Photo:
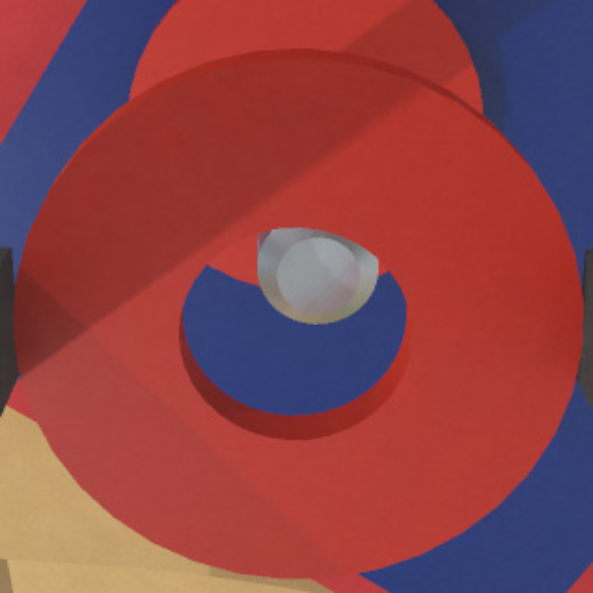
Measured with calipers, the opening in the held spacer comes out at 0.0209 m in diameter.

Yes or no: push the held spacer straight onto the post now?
Yes. It's lined up and straight, so push it straight on.
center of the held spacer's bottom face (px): [294, 315]
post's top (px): [318, 276]
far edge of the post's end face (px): [320, 314]
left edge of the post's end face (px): [277, 279]
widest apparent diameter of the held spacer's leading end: 546 px
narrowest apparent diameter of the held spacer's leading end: 499 px
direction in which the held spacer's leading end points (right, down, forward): [0.04, -0.28, 0.96]

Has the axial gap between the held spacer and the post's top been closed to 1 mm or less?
no
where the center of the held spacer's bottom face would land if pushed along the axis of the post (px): [292, 283]
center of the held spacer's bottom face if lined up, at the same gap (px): [321, 307]
